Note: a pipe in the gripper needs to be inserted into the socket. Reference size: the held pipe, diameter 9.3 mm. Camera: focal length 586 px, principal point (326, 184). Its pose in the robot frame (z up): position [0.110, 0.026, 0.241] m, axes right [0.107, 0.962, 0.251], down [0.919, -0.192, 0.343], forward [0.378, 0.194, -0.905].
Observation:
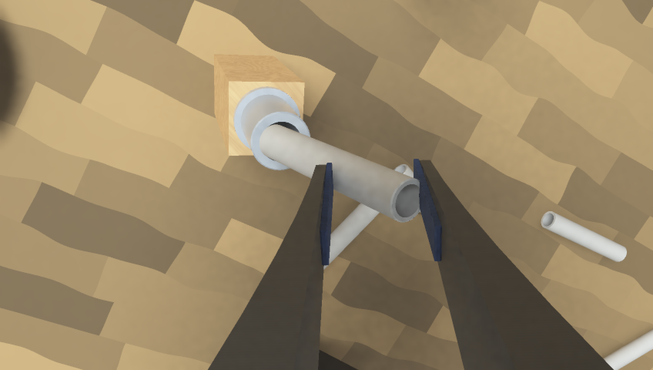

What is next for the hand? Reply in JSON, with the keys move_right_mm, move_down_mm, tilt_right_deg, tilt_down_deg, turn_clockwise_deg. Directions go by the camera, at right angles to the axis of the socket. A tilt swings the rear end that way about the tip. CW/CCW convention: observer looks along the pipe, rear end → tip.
{"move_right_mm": 2.5, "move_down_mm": 1.4, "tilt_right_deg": -20, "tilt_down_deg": 1, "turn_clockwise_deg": 0}

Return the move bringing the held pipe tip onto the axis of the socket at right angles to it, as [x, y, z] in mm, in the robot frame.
[1.6, 2.3, 0.0]

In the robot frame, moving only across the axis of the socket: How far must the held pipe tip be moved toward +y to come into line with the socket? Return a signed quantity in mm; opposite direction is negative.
+2.3

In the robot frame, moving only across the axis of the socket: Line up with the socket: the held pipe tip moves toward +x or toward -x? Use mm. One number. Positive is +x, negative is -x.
+1.6

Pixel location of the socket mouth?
(281, 141)

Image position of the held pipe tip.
(274, 141)

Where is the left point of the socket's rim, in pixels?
(260, 143)

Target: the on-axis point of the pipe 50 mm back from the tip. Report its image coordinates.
(394, 194)

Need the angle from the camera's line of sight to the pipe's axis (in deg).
32.6°

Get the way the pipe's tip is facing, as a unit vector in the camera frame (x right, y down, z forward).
[-0.56, -0.28, 0.78]

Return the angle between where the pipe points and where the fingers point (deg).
36.4°

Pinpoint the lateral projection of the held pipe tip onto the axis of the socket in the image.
(283, 145)

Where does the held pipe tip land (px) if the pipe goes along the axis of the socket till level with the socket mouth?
(272, 137)
